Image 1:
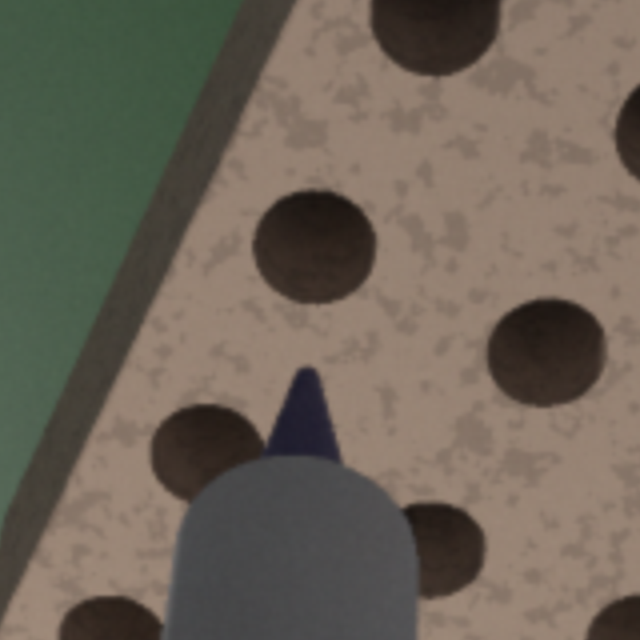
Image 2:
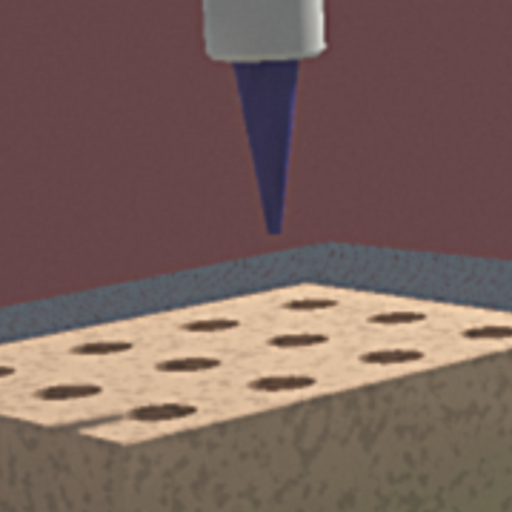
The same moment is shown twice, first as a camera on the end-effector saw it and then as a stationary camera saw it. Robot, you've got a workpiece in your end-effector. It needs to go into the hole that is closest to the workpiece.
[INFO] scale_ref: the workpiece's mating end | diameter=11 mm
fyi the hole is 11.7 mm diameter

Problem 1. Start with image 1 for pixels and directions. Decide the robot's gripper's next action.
It's lined up and straight, so slide it straight in.
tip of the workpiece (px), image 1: [306, 377]
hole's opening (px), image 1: [314, 247]
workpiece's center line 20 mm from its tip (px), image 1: [299, 497]
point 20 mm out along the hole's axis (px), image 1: [309, 348]
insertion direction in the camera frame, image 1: [0.03, -0.64, 0.77]
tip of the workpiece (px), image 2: [274, 233]
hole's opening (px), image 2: [281, 383]
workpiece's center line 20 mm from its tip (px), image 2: [268, 111]
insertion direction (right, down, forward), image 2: [0.03, 0.99, 0.15]
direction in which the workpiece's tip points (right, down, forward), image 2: [0.03, 0.99, 0.16]
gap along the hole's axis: 25 mm
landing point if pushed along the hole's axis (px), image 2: [282, 382]
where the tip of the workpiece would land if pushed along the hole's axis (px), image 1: [314, 250]
